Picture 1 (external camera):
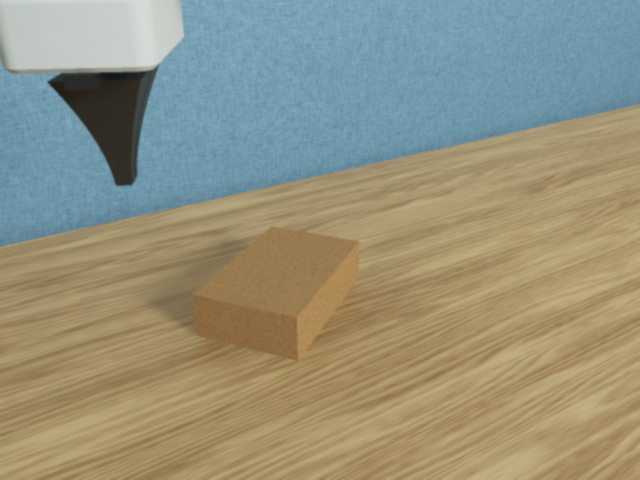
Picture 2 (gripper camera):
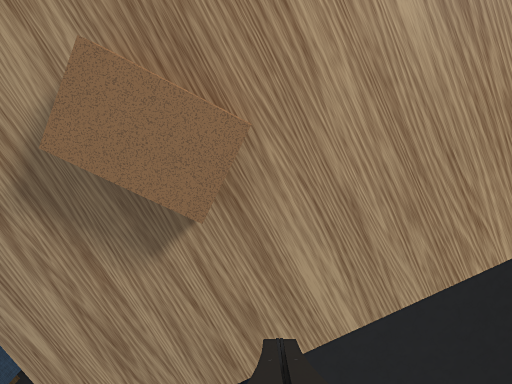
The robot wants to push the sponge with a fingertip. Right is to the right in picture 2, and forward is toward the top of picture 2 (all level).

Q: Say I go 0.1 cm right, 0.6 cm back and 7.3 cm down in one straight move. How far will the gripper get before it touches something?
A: All the way
